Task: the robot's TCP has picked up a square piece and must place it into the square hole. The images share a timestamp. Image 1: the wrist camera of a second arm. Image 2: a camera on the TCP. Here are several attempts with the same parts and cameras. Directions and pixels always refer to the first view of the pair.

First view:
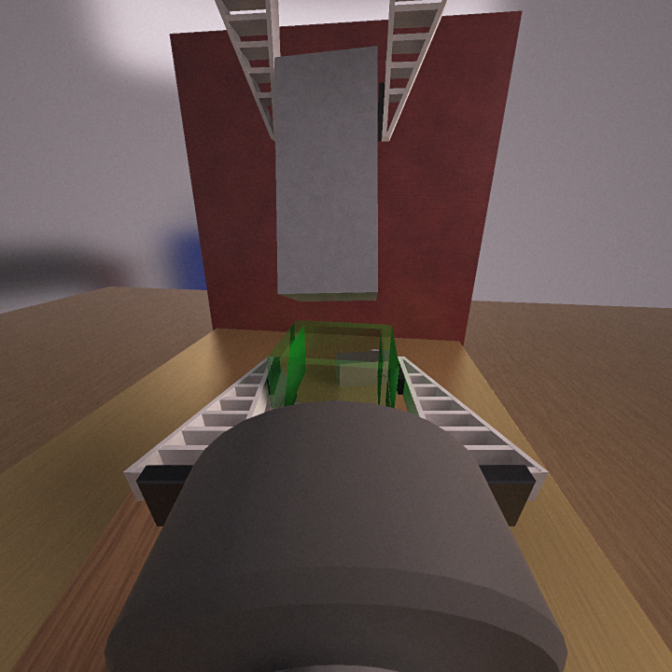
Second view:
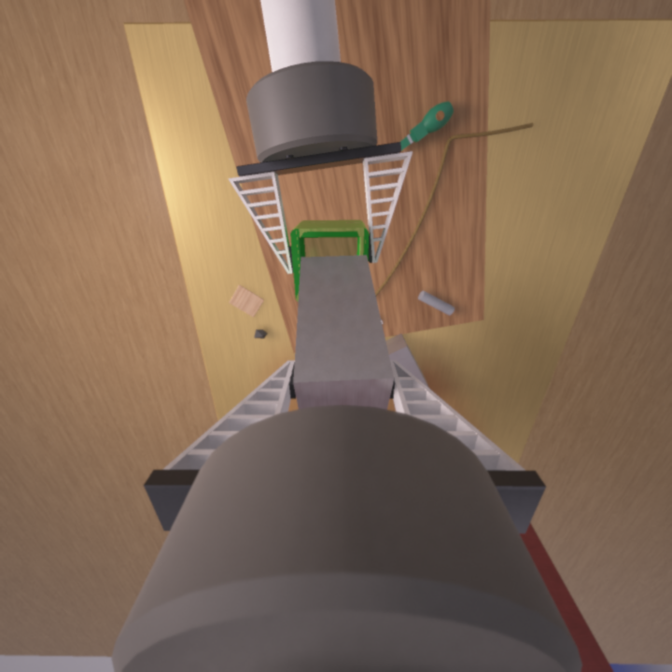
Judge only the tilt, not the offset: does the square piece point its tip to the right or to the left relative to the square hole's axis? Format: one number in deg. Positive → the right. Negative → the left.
1.2
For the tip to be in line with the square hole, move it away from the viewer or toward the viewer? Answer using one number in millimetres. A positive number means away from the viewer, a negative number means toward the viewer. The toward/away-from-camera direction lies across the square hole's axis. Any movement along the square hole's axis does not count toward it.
-5.8
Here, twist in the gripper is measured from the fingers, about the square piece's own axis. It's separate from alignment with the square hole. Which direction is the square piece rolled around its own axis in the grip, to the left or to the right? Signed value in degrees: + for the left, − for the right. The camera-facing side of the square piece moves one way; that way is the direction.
0.5

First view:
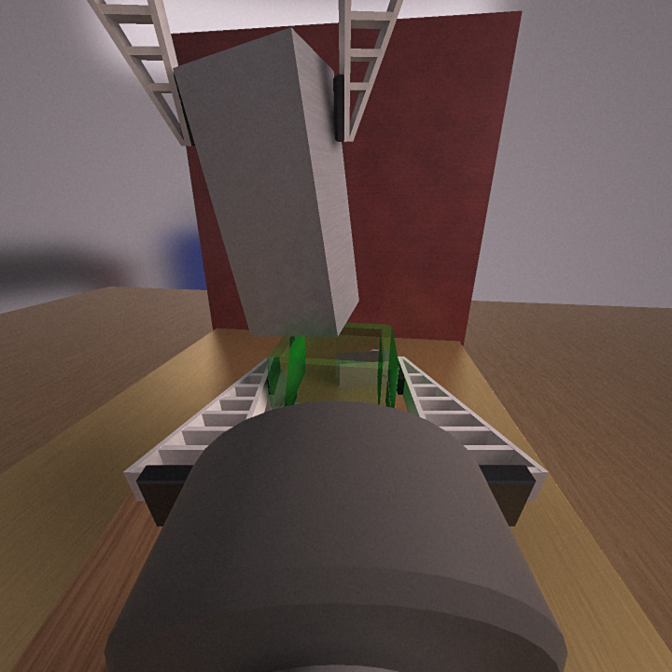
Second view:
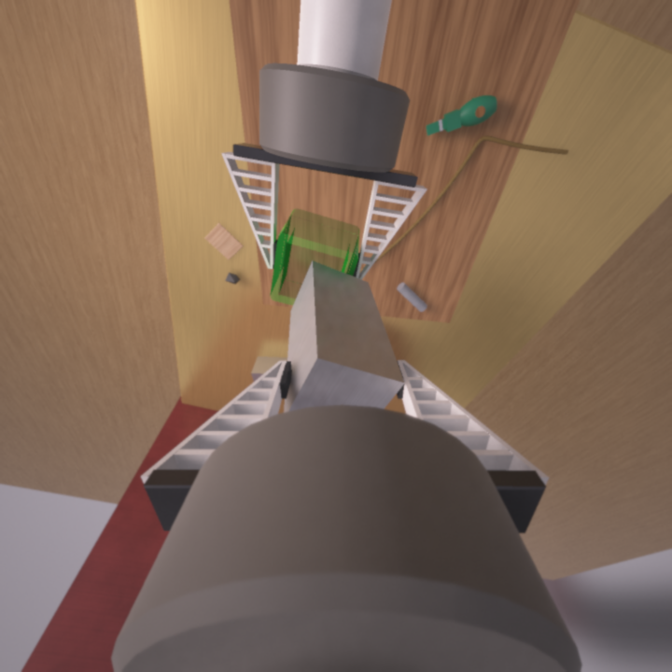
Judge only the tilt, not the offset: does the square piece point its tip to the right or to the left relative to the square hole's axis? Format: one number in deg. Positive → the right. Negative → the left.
8.8
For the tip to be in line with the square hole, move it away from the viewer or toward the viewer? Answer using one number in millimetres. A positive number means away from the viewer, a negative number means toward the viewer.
-7.0
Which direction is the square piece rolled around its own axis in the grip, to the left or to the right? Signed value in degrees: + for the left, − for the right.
25.6

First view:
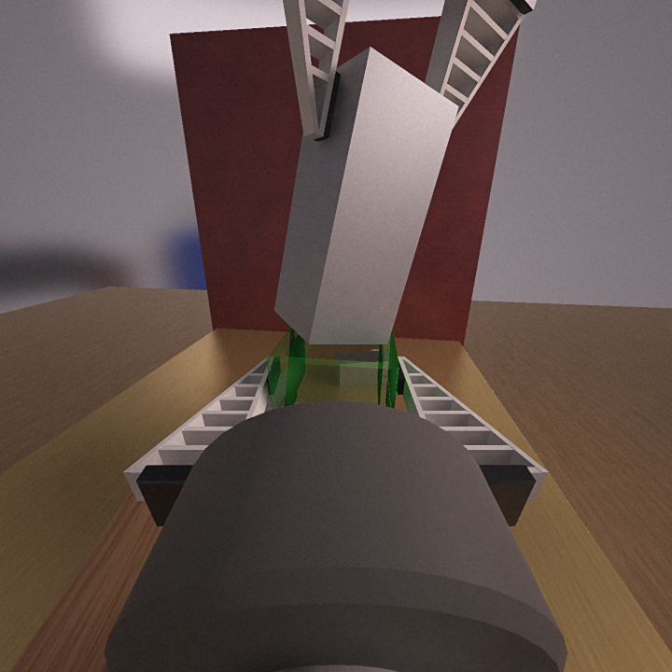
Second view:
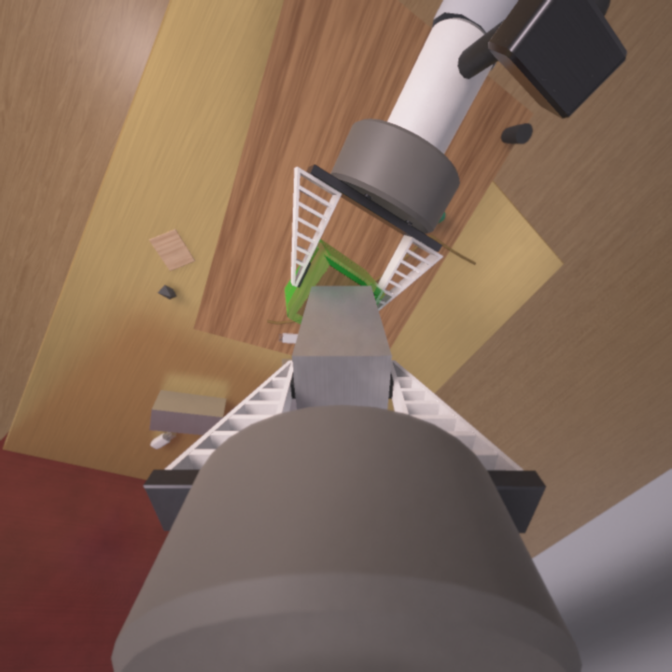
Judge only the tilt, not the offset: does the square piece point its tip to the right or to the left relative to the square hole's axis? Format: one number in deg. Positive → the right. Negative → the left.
-11.9
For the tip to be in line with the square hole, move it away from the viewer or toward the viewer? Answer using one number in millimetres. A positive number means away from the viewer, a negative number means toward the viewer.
-2.9
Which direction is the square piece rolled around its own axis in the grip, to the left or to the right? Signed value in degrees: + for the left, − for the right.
0.0

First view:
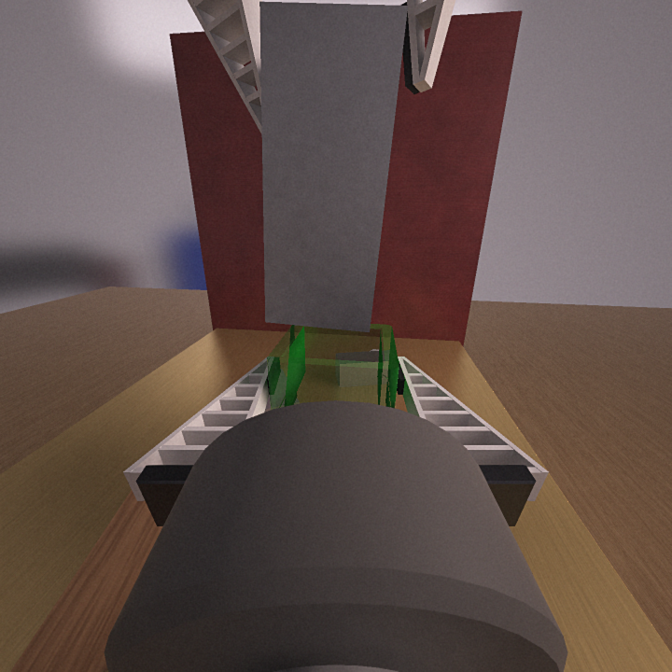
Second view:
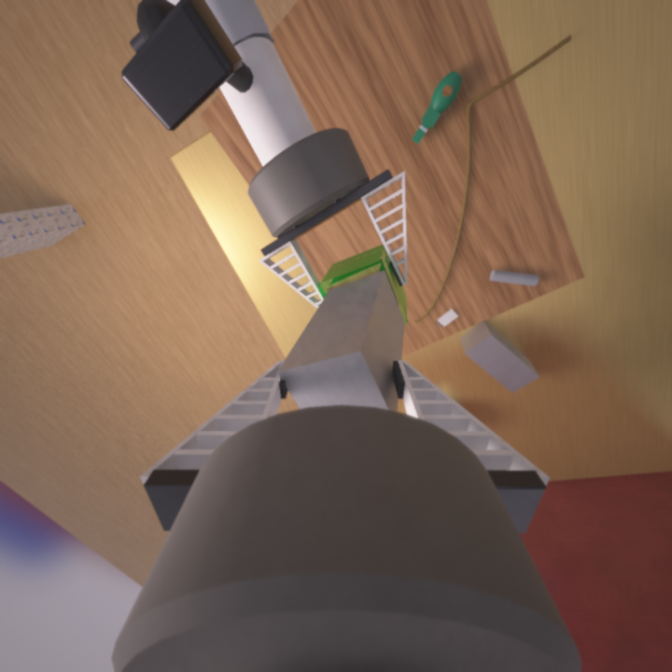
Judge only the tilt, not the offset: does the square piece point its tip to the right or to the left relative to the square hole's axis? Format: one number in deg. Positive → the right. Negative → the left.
-3.2
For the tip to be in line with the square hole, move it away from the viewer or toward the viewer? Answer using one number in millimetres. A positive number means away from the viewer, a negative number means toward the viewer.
2.5
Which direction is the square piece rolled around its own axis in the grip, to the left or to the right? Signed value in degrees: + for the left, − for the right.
-24.4
